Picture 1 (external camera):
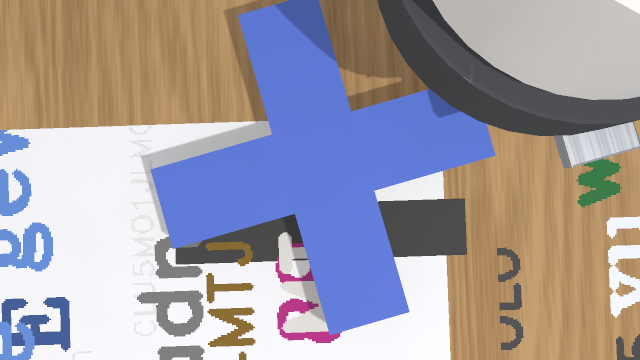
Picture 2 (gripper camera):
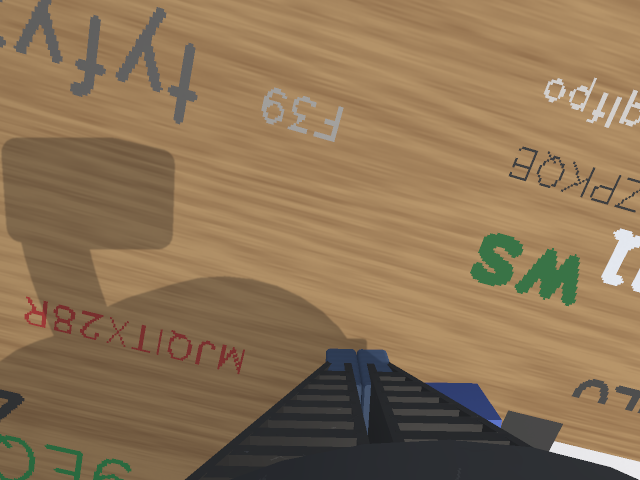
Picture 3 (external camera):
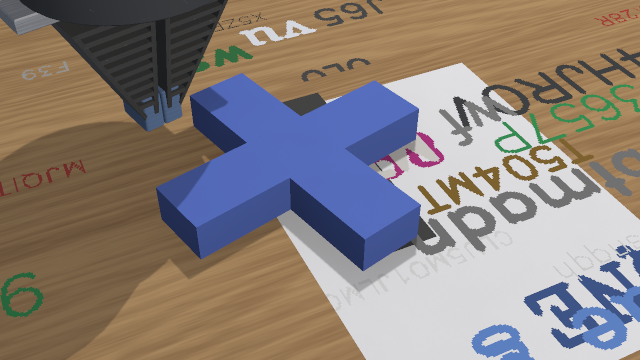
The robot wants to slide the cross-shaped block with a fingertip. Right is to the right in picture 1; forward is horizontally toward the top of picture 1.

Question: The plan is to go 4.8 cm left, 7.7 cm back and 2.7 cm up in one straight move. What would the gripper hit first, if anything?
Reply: The cross-shaped block
